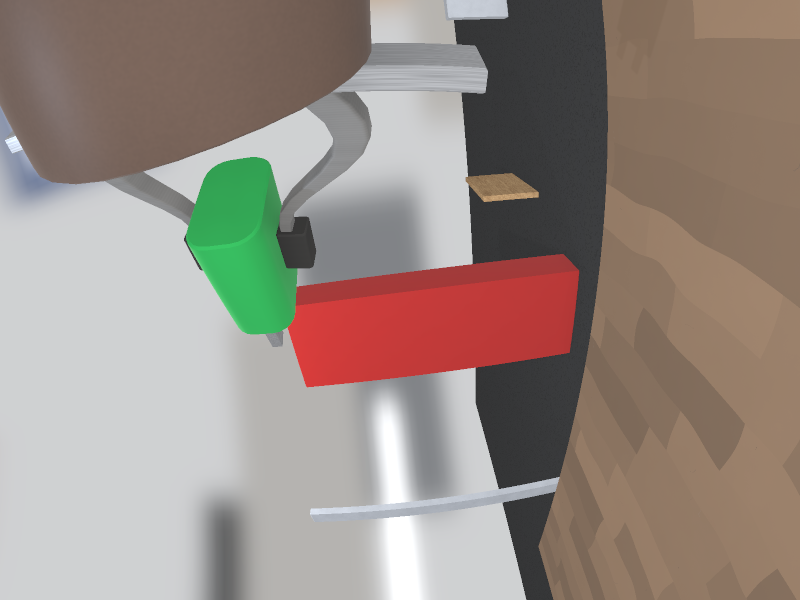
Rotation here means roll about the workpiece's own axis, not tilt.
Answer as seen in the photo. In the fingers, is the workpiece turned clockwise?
No
